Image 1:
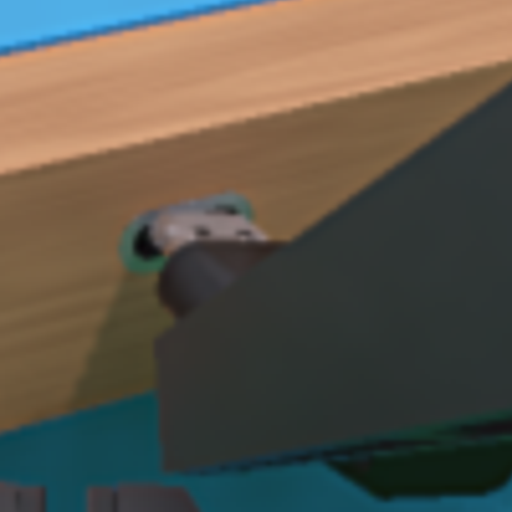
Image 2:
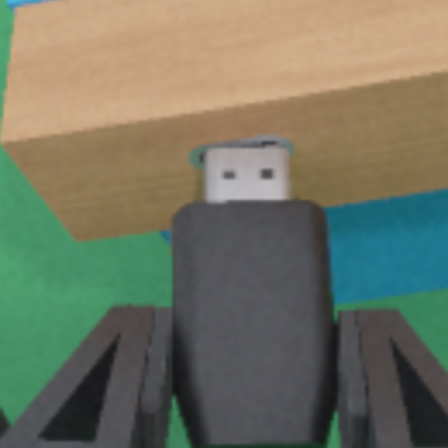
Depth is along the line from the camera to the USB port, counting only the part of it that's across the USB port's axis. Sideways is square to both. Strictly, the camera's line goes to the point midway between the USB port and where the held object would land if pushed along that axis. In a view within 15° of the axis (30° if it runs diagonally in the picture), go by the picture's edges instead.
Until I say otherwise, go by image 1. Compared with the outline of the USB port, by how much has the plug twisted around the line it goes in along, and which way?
Clockwise, 16°.

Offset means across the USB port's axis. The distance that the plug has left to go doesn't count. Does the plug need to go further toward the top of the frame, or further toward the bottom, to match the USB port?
Further toward the bottom

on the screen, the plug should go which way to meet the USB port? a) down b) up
a

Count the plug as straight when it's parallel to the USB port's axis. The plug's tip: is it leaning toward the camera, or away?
toward

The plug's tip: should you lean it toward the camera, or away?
away

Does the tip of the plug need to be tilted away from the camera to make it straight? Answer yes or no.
yes
